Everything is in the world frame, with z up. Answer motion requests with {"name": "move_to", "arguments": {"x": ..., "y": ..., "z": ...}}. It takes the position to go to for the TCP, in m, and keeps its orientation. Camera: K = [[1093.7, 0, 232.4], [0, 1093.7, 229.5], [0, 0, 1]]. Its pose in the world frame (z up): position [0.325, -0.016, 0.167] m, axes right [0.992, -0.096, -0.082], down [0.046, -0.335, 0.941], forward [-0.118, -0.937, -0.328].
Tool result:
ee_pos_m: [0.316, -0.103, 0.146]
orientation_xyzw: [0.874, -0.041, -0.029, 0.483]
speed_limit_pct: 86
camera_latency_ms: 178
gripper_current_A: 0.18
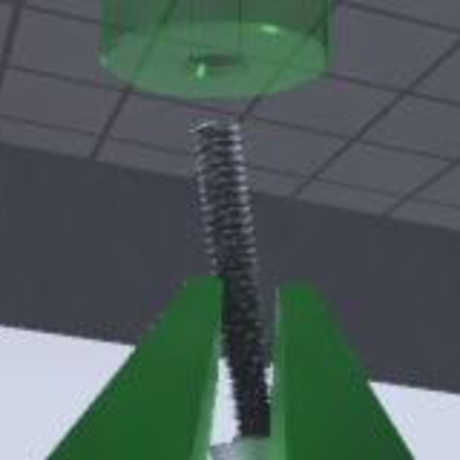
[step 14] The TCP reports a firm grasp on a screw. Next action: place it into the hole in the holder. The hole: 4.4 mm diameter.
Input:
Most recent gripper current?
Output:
0.18 A
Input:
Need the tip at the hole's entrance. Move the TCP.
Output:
{"name": "move_to", "arguments": {"x": 0.315, "y": -0.104, "z": 0.140}}
